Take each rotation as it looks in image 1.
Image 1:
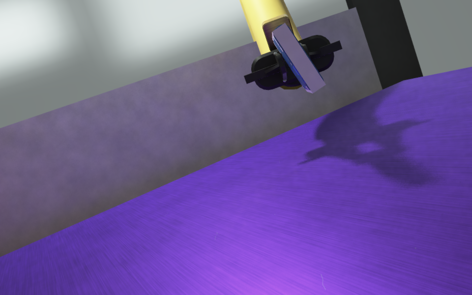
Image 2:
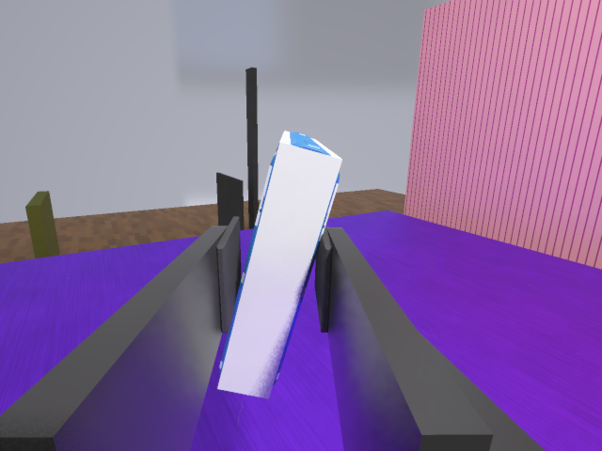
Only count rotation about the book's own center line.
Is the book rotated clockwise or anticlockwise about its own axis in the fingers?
Anticlockwise
